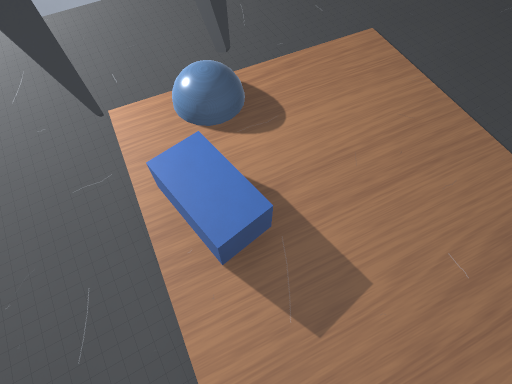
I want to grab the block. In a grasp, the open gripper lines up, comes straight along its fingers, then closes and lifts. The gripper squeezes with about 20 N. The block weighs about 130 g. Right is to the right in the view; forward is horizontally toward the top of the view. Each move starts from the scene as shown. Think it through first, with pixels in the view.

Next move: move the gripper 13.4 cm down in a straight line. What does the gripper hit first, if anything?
Path of the gripper's tip: (166, 81) to (200, 196)
Height above the table: 10.4 cm to -3.0 cm
After 10.1 cm, a finger hits the table at (152, 201).
Answer: The table

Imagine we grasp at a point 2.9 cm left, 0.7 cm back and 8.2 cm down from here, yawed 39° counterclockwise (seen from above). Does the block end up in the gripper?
Open fingertips: (133, 216) and (169, 133)
Their height above the table: 2.1 cm
Way in: clear.
The fingers overlap it by 1.2 cm from their tips.
They meet a corner or a slope.
That's too steep for friction to hold.
Answer: No.

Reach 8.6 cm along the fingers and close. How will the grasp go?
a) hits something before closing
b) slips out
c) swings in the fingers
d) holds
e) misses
Open fingertips: (176, 227) and (264, 165)
Their height above the table: 2.9 cm
Way in: clear.
The fingers overlap it by 1.0 cm from their tips.
Width at the pads: 4.8 cm
Once gripped, the pads press on it head-on.
Weight: about 130 g
Center of mass: (210, 195)
The pads can hold that.
Answer: d

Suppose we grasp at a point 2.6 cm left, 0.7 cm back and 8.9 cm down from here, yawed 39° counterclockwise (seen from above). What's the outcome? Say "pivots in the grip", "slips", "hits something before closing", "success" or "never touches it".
Open fingertips: (141, 220) and (175, 138)
Their height above the table: 1.5 cm
Way in: clear.
The fingers overlap it by 2.0 cm from their tips.
They meet a corner or a slope.
That's too steep for friction to hold.
Answer: slips

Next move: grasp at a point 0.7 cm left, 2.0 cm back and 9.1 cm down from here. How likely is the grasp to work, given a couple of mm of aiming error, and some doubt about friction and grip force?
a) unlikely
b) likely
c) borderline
Open fingertips: (136, 220) and (222, 164)
Their height above the table: 1.3 cm
Way in: clear.
The fingers overlap it by 2.9 cm from their tips.
Width at the pads: 5.0 cm
Once gripped, the pads press on it head-on.
Weight: about 130 g
Center of mass: (210, 195)
The pads can hold that.
Answer: b
